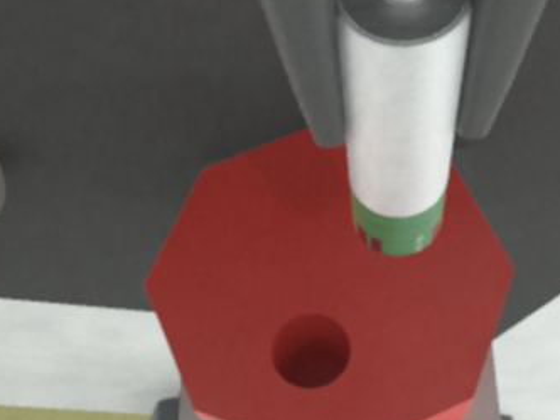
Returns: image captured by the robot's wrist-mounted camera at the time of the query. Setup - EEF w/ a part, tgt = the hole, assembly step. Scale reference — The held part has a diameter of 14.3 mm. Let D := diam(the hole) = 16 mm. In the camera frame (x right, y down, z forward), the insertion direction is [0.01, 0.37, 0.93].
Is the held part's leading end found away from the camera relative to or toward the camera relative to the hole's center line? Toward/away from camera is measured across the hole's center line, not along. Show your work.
Leading end at [397, 217], hole at [310, 350]
Gap along the axis ≈ 34.5 mm
Pushed straight in, it lands at [391, 299]
Its miss has a component of 46.1 px away from the camera
Scale that way ≈ 4.61 px/mm
Offset = 46.1 / 4.61 = 10.0 mm
Answer: away
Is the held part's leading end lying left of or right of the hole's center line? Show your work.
Leading end at [397, 217], hole at [310, 350]
Gap along the axis ≈ 34.5 mm
Pushed straight in, it lands at [391, 299]
Its miss has a component of 82.7 px right
Scale that way ≈ 4.94 px/mm
Offset = 82.7 / 4.94 = 16.7 mm
Answer: right
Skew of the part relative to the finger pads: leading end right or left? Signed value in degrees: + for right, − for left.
0
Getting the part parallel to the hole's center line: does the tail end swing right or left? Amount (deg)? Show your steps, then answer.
Leading end at [397, 217]
30 mm back along its center line: [400, 107]
If it were straight, that would be at [405, 101]
The difference has a component of 6.0 px left
At about 7.89 px/mm, that's 6.0 / 7.89 = 0.8 mm
Its tail end leans asin(0.8 / 30) = 2° that way, so its leading end points right
Answer: right, 2°
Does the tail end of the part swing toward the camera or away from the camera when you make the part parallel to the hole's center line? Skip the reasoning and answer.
away
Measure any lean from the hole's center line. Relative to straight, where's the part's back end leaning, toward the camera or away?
It's leaning toward the camera.
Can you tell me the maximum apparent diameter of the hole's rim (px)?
80 px
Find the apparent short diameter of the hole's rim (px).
75 px
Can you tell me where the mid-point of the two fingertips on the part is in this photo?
[398, 105]
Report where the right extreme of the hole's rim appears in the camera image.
[350, 348]
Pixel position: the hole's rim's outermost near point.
[312, 388]
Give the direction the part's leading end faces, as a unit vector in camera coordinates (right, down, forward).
[0.03, 0.34, 0.94]
